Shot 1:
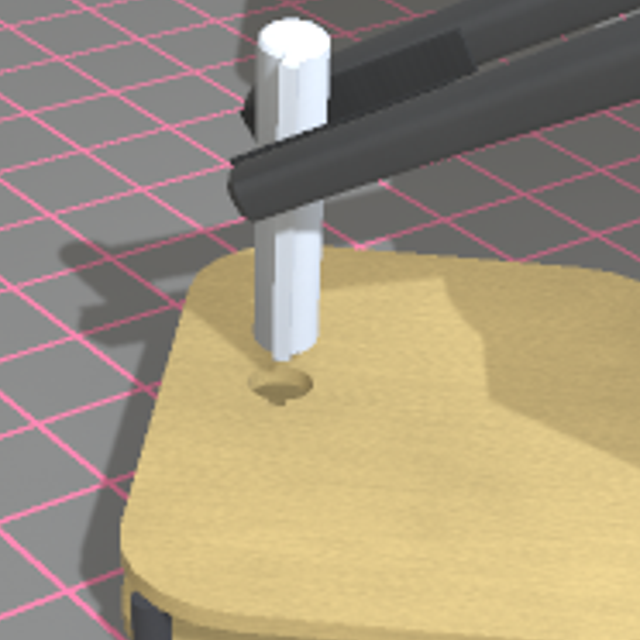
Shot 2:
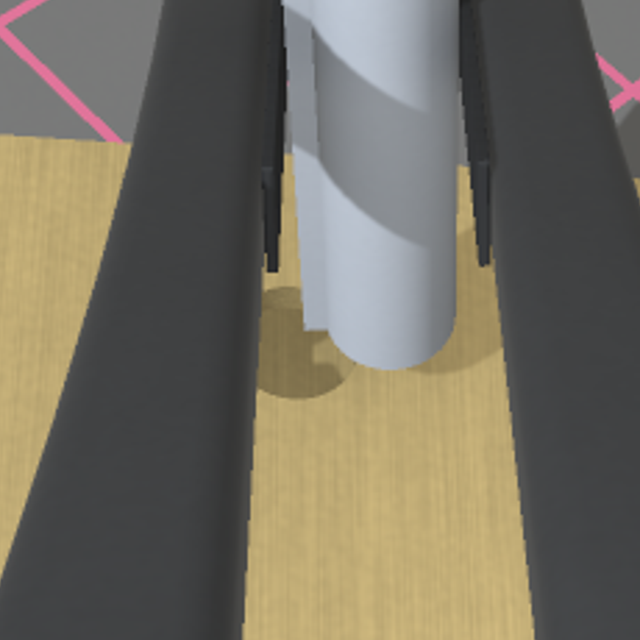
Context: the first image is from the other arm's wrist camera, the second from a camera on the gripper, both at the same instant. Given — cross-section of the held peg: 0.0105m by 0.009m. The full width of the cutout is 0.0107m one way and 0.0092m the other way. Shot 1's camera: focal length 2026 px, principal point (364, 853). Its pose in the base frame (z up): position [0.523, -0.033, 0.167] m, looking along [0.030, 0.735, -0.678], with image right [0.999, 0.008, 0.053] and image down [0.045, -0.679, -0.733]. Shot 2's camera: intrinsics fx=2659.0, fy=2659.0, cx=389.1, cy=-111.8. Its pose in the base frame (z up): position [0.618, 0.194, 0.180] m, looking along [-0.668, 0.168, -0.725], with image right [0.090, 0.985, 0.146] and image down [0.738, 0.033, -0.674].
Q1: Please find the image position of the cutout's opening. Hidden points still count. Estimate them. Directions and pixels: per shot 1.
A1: (280, 383)
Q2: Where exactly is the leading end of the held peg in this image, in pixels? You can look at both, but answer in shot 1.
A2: (285, 337)
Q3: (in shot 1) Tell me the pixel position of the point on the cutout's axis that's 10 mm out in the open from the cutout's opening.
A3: (282, 317)
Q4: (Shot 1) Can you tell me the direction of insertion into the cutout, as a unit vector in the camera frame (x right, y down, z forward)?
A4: [-0.05, 0.73, 0.68]
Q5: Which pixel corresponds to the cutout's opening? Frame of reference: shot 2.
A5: (293, 342)
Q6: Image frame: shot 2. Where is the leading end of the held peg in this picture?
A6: (390, 317)
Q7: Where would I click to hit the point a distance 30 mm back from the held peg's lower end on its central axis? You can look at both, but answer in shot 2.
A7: (384, 46)
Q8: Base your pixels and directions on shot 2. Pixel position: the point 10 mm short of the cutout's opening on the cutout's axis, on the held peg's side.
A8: (311, 260)
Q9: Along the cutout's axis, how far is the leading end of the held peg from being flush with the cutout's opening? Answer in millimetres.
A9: 3.7 mm
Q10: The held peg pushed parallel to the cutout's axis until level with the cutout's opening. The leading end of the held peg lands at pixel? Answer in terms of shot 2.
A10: (383, 346)
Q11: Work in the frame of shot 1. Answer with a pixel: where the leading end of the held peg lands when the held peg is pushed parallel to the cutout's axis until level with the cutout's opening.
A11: (284, 360)
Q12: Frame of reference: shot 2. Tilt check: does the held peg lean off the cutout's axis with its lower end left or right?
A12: Right
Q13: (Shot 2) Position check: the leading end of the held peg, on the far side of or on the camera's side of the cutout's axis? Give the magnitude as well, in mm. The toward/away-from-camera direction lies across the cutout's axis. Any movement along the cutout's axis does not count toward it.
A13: Far side, 1.4 mm
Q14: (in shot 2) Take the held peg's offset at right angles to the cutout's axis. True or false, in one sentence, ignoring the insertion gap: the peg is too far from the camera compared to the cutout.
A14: True, it is too far from the camera.
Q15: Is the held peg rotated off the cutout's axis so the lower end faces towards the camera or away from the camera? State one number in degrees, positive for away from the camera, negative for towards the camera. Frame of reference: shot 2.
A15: +3
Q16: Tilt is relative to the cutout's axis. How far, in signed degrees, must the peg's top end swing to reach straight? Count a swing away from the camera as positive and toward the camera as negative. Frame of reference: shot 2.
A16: +3°
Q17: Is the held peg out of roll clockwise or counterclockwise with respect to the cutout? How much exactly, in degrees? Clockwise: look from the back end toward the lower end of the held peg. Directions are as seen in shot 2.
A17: 0°
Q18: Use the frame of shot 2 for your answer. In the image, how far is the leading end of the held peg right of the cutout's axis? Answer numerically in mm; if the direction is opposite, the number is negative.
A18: +6.2
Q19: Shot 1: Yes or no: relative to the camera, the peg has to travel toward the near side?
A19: Yes
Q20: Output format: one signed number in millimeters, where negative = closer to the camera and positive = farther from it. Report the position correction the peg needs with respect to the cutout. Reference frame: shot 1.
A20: -6.3
